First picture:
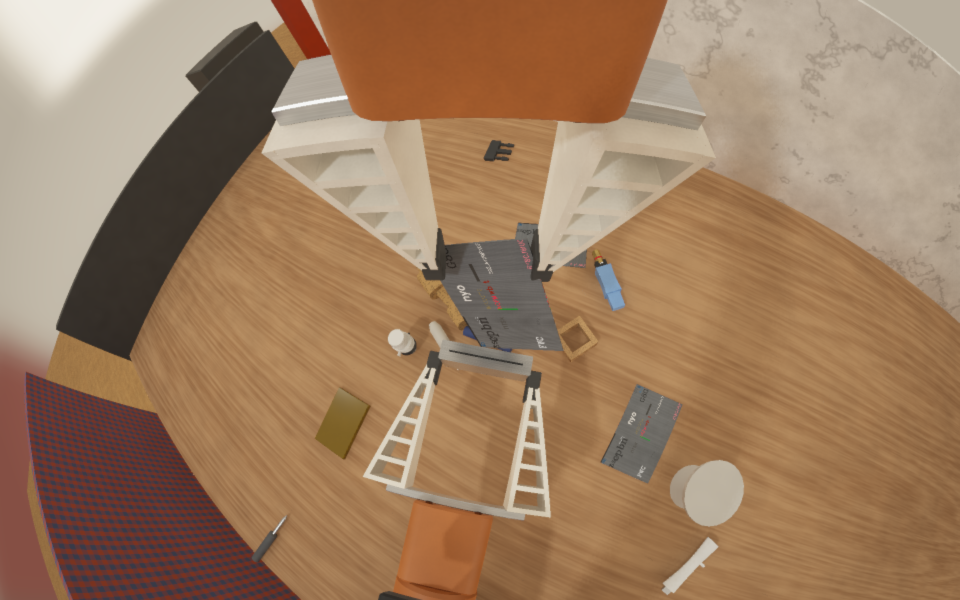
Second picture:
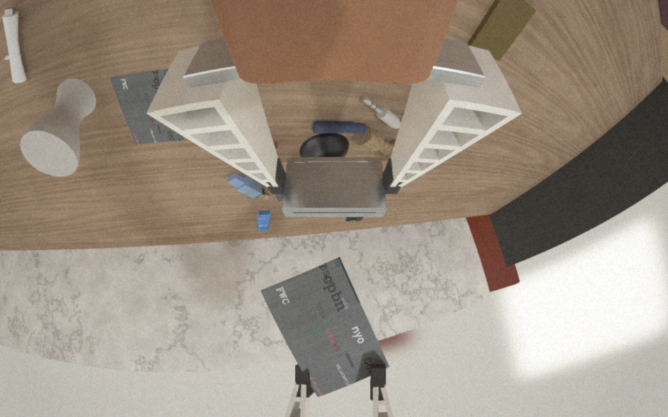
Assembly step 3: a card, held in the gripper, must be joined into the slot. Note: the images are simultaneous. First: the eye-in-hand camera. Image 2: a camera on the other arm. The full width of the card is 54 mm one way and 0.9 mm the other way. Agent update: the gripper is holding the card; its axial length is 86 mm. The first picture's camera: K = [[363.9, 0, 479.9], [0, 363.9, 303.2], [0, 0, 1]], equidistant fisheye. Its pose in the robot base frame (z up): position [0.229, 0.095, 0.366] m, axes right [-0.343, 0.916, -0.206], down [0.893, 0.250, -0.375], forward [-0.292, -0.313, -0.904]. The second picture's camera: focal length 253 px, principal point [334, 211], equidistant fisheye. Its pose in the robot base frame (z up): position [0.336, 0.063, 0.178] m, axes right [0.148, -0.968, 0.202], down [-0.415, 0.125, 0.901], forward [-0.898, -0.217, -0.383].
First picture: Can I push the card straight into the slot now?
No. Swing the card's rear end 19 degrees to the right and 23 degrees toward the bottom of the picture, pivoting on its tip. Shift the card 21.3 mm to the left and 1.6 mm toward the top of the picture. Then slide it straight in.

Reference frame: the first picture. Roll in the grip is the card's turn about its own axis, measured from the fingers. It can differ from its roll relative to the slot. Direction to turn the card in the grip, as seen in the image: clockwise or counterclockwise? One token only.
counterclockwise

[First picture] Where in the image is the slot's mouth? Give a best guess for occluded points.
[485, 357]

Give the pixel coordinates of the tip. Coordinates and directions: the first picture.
[520, 348]

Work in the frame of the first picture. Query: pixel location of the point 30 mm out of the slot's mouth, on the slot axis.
[485, 349]

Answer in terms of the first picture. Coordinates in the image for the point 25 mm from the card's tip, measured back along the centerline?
[509, 324]

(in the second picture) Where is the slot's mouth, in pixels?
[334, 212]

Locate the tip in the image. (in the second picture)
[299, 274]

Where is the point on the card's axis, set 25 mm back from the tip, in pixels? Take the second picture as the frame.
[316, 309]

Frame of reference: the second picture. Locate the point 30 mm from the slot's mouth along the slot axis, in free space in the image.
[334, 257]

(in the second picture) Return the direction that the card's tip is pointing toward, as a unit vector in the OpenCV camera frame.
[-0.40, -0.91, 0.08]

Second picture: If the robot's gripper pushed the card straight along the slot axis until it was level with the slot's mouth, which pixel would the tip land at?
[302, 214]

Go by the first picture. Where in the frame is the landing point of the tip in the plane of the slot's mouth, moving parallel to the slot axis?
[515, 359]
